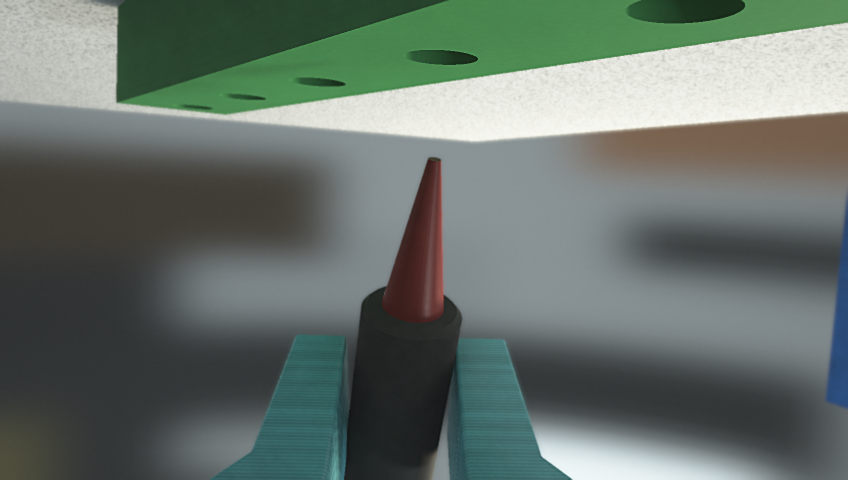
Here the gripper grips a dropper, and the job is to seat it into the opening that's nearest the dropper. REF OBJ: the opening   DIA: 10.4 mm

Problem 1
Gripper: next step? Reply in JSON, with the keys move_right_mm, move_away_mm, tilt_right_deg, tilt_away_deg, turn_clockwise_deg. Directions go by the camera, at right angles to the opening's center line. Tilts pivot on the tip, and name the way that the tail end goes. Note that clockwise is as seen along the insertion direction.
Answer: {"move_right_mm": 0.1, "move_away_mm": 0.1, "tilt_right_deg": 5, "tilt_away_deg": -19, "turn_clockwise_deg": 0}

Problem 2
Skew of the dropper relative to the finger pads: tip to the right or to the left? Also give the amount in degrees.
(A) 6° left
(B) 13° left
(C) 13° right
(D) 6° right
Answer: D

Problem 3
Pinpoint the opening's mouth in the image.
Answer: (440, 57)

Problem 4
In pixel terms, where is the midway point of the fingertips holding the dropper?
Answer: (399, 387)

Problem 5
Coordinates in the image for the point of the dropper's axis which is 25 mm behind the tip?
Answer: (411, 311)

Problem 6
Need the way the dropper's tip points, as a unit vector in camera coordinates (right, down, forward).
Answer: [0.13, -0.91, -0.40]

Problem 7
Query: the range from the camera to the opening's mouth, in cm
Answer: 9.3 cm

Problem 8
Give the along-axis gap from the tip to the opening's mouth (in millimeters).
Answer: 14.0 mm

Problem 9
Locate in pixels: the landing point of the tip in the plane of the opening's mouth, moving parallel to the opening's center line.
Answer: (440, 57)

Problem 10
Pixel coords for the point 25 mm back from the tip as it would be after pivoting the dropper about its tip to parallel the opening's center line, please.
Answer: (425, 334)
